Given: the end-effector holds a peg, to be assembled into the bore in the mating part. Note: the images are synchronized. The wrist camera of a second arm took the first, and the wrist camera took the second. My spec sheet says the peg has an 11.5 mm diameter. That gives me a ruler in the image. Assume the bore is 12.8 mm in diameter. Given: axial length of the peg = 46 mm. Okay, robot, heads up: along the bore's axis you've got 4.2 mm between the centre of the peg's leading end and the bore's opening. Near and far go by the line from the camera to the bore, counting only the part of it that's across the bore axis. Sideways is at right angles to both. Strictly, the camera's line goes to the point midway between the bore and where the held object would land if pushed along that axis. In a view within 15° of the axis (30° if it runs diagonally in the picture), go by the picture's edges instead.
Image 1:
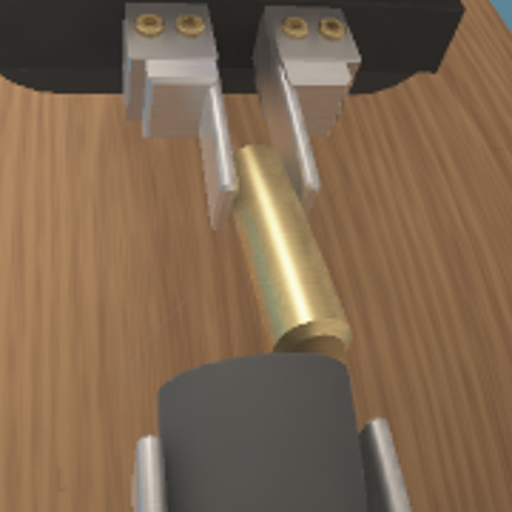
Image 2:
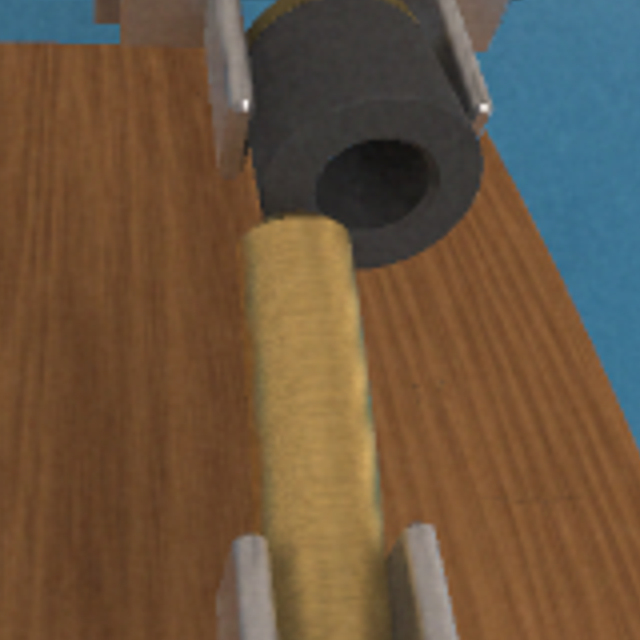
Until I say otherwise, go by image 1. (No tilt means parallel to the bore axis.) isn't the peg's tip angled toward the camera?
yes

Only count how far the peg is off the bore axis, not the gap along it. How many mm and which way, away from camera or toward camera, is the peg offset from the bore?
4.3 mm away from the camera.

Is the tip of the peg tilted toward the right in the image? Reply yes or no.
yes

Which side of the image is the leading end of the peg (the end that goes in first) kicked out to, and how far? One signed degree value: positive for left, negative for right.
-6°

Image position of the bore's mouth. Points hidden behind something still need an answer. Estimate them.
(252,385)

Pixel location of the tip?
(315,355)

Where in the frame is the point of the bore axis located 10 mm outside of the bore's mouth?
(245,315)

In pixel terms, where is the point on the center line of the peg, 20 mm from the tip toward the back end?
(283,258)

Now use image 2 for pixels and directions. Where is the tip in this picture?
(291,231)

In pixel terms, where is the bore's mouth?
(375,191)

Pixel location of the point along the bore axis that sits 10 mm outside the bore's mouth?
(397,259)

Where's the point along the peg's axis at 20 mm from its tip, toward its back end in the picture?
(311,422)

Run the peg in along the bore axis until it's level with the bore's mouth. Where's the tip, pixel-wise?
(285,203)

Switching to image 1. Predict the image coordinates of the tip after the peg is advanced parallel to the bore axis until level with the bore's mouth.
(319,384)

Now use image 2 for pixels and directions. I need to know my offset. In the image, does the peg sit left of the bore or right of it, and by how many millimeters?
Left of it, 9.5 mm
